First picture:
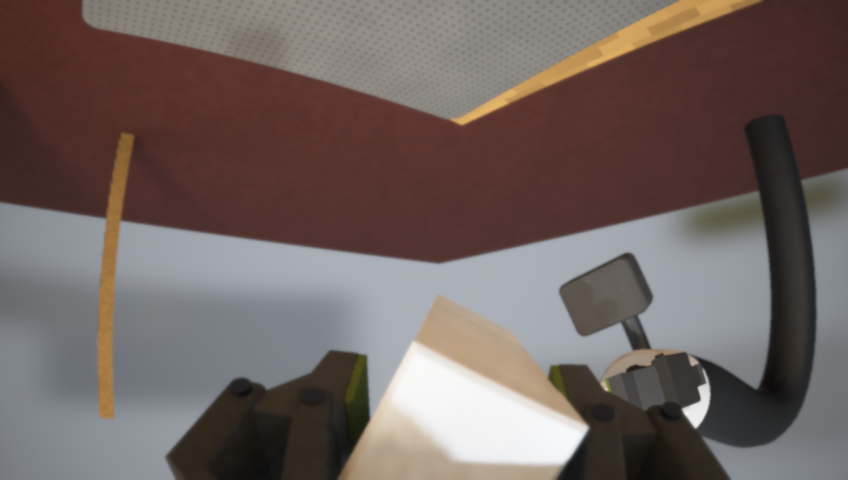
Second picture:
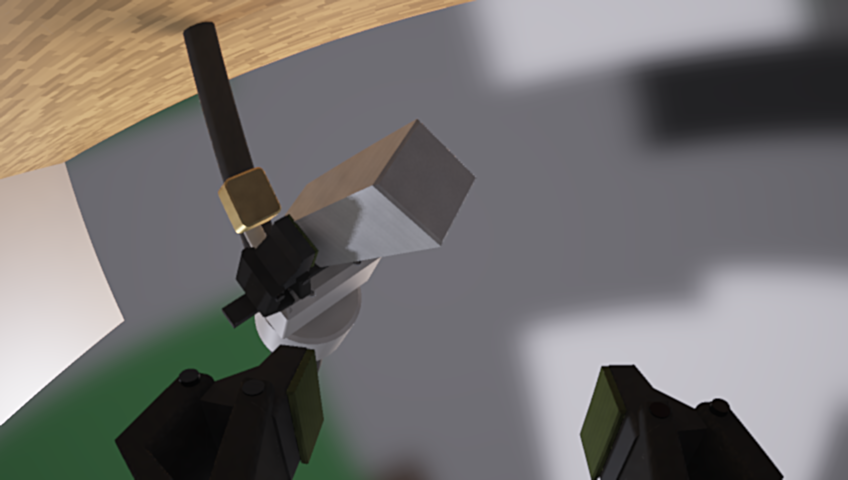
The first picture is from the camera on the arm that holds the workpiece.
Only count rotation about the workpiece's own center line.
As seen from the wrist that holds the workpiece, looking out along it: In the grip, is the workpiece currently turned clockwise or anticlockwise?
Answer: clockwise
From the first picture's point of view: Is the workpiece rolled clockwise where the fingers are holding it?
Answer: yes
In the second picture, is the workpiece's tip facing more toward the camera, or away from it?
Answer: toward
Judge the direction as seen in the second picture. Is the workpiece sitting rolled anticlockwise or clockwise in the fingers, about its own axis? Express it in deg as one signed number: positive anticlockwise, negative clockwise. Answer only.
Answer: 24
